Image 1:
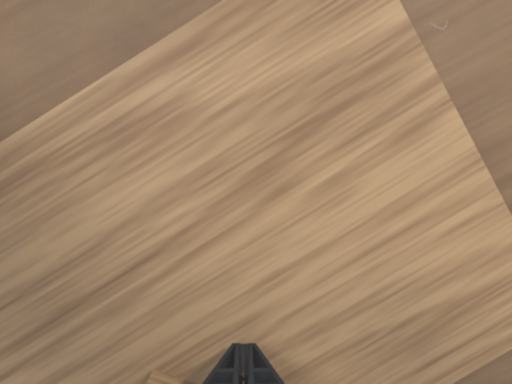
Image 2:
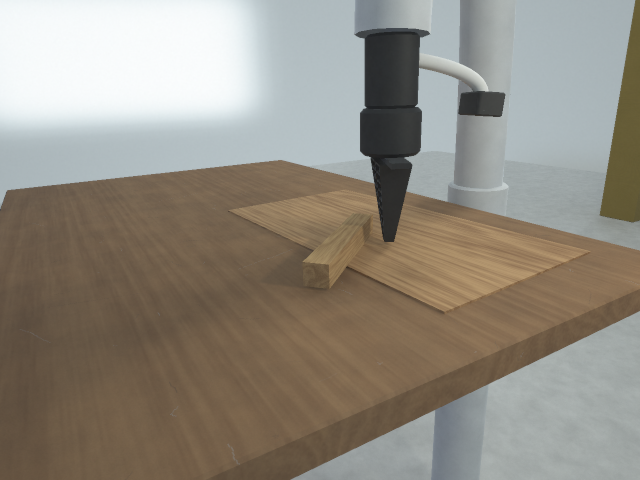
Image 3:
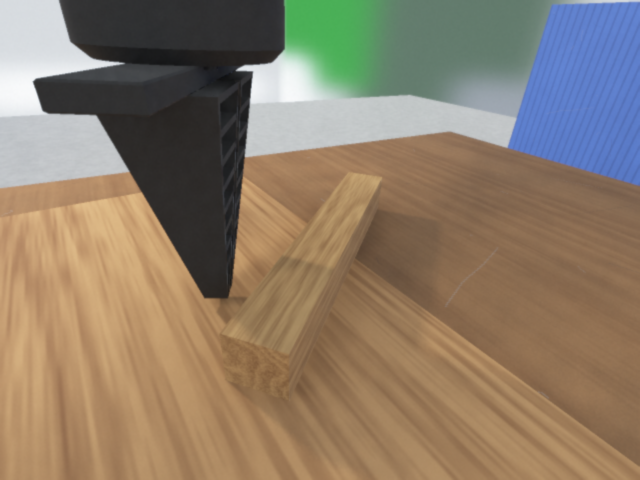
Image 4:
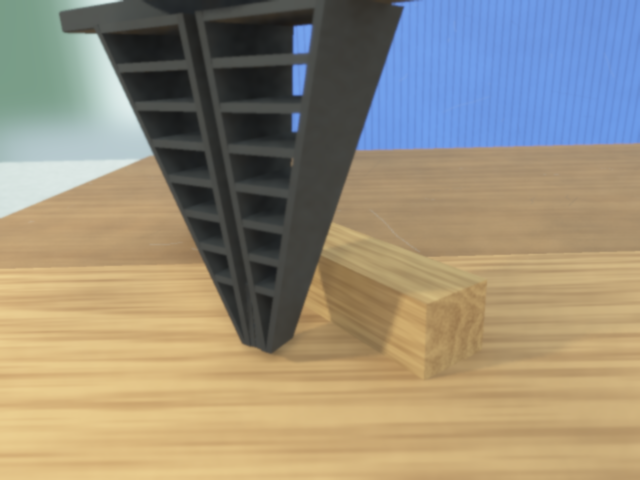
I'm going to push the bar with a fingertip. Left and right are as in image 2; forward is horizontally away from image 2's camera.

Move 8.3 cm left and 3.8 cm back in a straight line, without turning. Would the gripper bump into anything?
Yes
